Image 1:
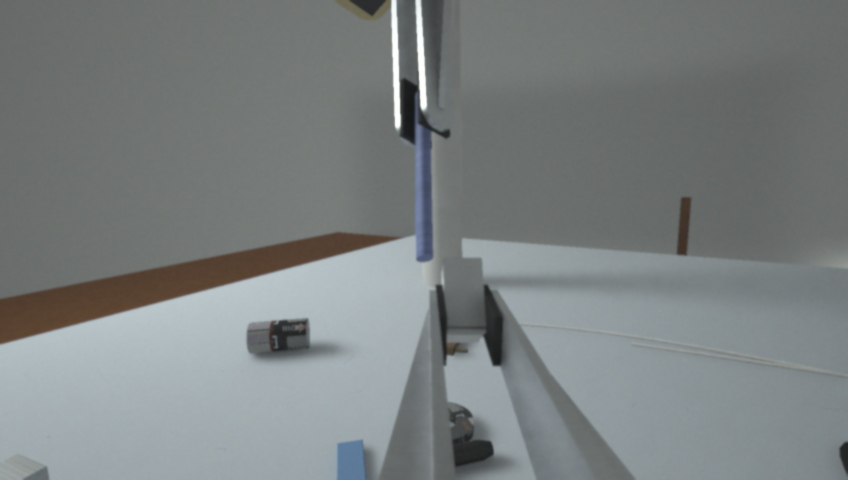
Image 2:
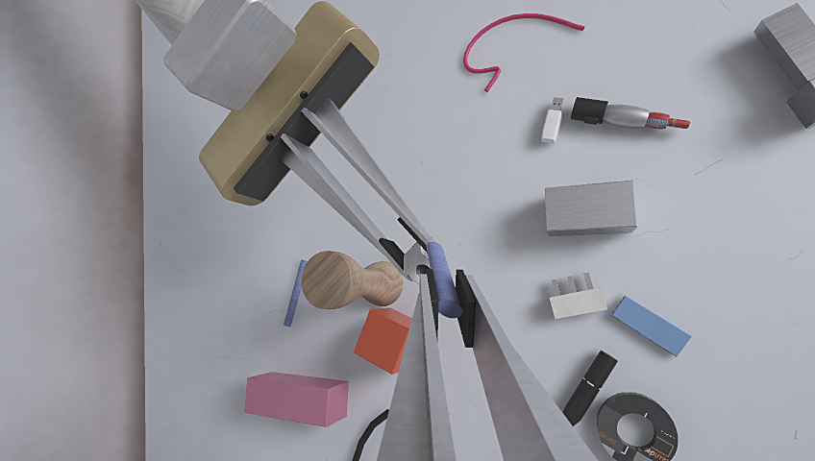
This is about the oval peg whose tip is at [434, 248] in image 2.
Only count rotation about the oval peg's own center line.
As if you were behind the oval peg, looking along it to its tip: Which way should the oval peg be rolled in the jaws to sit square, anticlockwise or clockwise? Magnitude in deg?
24° anticlockwise

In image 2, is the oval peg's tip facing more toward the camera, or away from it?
away

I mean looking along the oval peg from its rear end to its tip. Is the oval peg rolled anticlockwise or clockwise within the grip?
clockwise
